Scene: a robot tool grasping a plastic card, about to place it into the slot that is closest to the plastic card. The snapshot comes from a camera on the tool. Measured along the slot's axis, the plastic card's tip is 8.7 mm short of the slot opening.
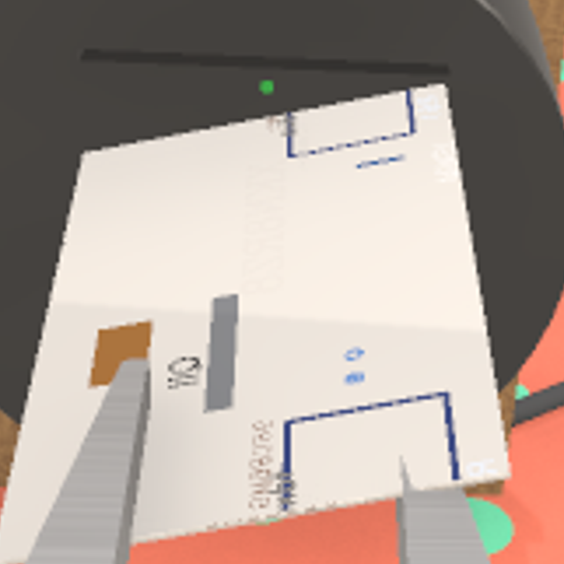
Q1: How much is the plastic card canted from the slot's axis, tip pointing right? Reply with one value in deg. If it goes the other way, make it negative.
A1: -0.6
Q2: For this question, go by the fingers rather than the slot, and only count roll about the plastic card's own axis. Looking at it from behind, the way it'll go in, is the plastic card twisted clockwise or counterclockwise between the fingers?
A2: counterclockwise
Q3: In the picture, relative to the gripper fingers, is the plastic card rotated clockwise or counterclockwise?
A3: It's rotated counterclockwise.
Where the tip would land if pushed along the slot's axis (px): [265, 93]
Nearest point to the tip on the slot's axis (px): [265, 89]
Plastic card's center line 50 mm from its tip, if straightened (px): [251, 315]
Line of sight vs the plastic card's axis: 27.7°
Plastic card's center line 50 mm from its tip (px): [256, 317]
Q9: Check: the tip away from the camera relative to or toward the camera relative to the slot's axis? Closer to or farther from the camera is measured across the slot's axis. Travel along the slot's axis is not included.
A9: Away
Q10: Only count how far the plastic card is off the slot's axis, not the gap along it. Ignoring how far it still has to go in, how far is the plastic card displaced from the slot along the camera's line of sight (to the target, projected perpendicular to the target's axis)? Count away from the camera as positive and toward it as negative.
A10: +5.0 mm
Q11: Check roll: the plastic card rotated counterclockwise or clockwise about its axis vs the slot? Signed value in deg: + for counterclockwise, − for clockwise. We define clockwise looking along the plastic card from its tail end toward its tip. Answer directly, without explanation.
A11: 14.2
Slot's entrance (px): [267, 62]
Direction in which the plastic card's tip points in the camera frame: [-0.06, -0.63, 0.78]
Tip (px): [263, 120]
